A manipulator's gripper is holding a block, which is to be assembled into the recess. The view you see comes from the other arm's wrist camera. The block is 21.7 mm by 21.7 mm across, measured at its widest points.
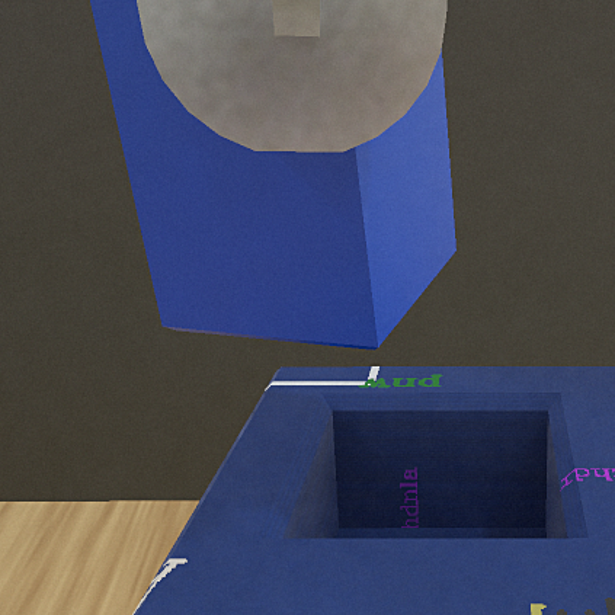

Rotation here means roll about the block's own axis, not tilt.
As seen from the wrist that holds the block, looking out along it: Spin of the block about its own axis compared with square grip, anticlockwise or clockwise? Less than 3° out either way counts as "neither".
Clockwise
